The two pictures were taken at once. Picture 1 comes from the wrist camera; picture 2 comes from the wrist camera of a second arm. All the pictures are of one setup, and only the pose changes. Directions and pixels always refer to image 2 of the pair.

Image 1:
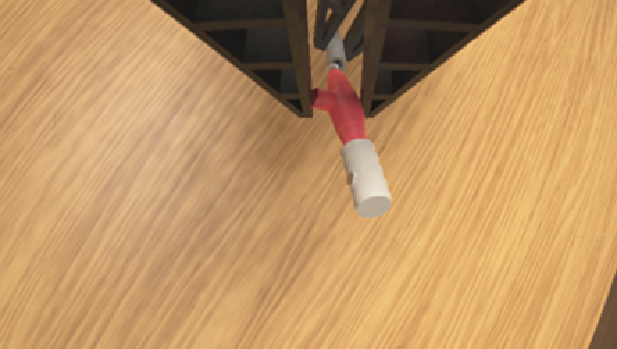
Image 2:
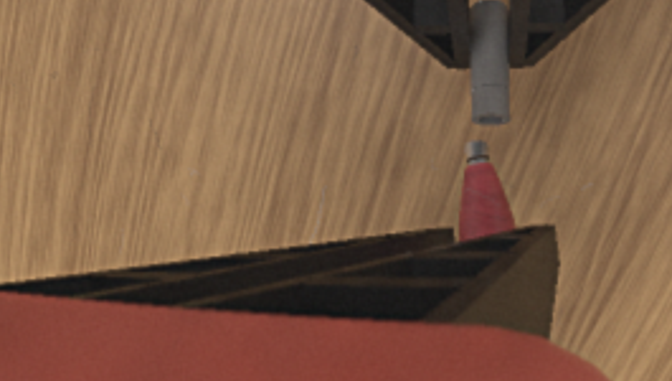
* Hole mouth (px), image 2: (490, 119)
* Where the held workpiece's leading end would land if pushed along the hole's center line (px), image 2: (475, 119)

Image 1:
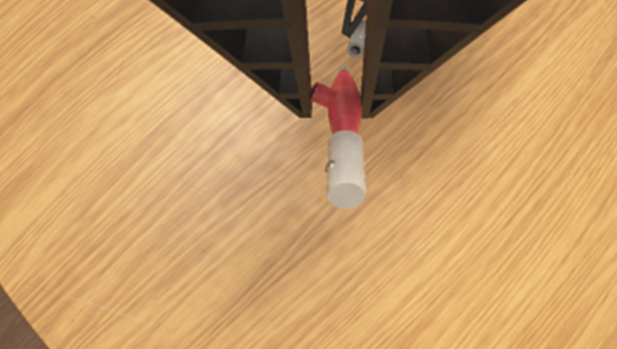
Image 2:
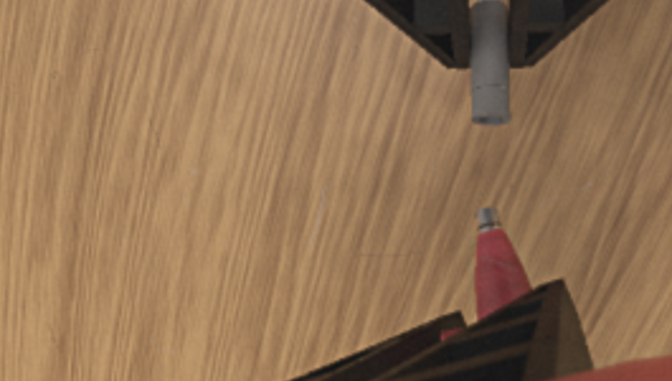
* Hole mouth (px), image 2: (490, 119)
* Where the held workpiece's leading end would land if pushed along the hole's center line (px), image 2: (484, 121)

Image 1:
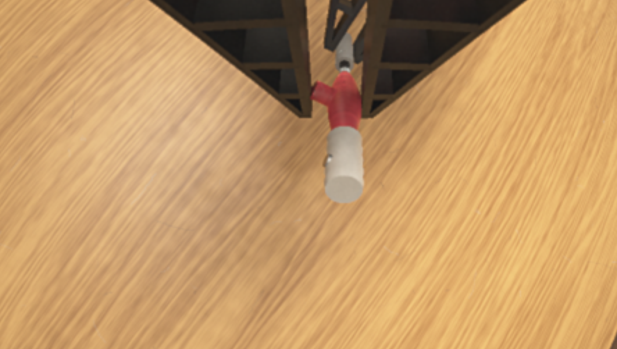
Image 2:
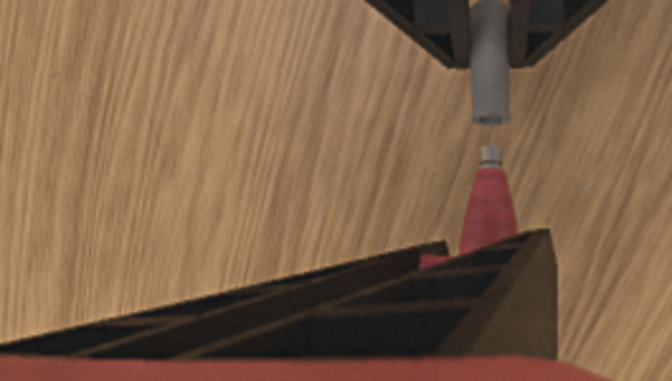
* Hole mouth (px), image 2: (490, 119)
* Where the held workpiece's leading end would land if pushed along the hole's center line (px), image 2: (491, 119)

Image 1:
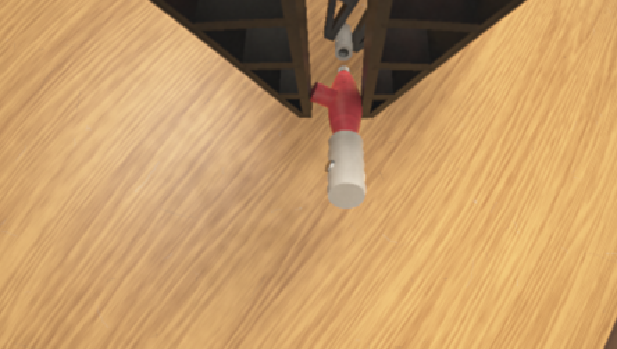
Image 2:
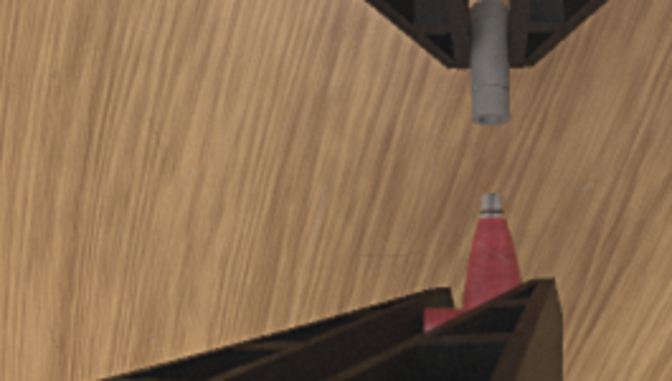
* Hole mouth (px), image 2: (490, 119)
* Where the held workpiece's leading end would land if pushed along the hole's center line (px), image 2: (490, 119)
